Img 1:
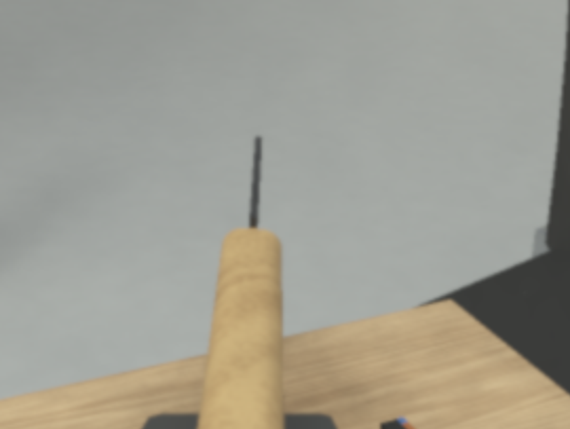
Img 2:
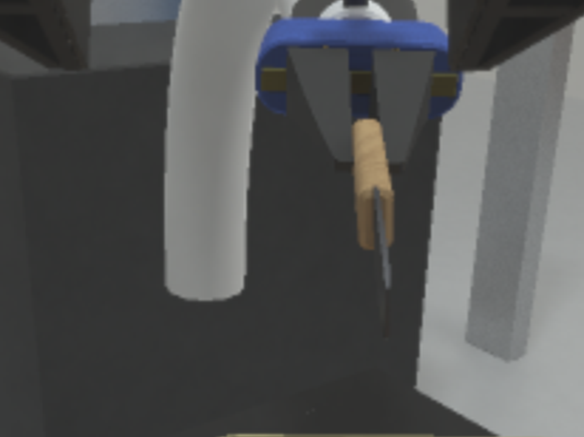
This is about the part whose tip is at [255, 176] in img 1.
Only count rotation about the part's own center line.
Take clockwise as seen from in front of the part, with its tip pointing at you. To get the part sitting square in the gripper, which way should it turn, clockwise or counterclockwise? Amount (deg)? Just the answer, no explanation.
clockwise, 4°

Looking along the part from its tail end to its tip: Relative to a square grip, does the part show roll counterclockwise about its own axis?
no

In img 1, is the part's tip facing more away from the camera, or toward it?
away
